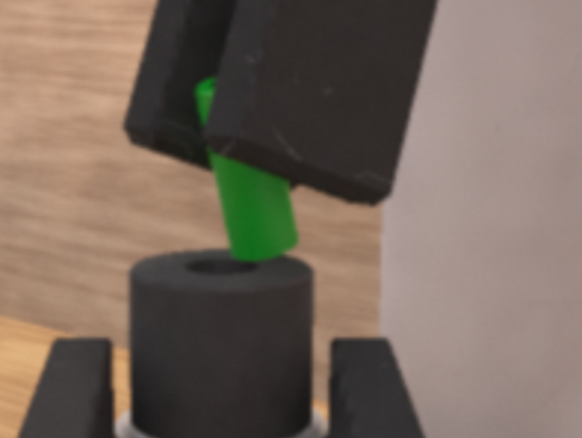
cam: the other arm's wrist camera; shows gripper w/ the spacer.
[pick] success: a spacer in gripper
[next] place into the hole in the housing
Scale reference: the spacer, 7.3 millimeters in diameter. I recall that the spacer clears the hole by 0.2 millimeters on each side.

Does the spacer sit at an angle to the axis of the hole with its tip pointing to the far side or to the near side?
Far side

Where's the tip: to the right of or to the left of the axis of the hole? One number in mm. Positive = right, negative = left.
4.5

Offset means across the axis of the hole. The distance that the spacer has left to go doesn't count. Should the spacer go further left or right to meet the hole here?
left

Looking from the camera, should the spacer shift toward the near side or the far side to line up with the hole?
Near side

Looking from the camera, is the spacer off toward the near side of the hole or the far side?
Far side
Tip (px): [265, 246]
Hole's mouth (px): [221, 266]
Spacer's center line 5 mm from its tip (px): [255, 201]
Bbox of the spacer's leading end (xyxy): [231, 232, 299, 260]
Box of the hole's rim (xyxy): [183, 258, 259, 274]
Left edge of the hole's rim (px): [183, 266]
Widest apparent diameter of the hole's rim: 76 px
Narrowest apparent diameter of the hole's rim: 16 px
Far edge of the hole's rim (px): [221, 258]
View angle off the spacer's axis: 69°
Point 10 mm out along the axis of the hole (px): [221, 168]
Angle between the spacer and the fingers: 35°
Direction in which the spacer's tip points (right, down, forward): [0.20, 0.94, 0.27]
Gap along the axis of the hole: 1.3 mm
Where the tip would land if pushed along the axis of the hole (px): [265, 258]
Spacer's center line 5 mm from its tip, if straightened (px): [265, 198]
